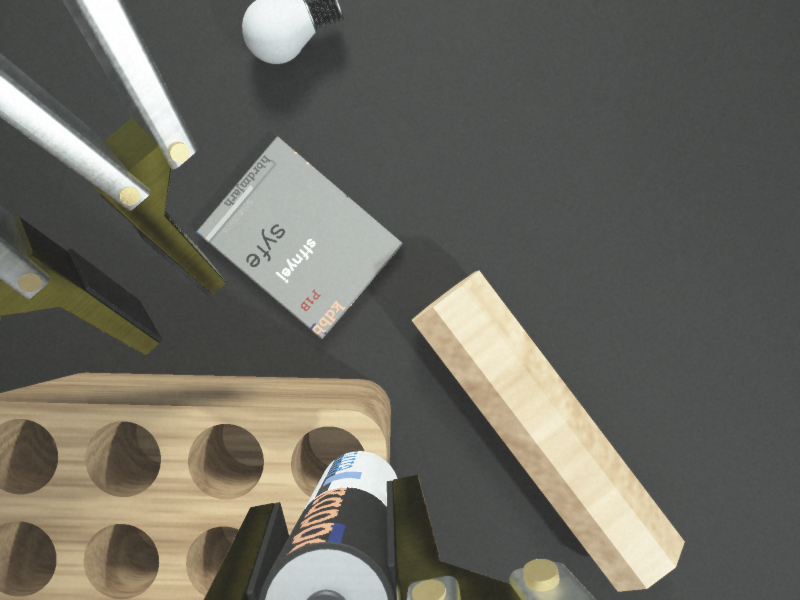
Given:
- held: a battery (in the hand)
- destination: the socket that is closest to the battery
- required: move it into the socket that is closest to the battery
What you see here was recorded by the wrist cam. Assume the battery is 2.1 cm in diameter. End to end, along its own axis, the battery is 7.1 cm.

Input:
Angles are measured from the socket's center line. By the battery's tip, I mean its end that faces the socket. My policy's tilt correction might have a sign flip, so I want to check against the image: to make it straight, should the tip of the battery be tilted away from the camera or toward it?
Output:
The tip should be tilted toward the camera.
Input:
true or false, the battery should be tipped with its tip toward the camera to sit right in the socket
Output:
true
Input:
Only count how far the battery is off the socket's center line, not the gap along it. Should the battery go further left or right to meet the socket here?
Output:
left
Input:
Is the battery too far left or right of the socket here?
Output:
right
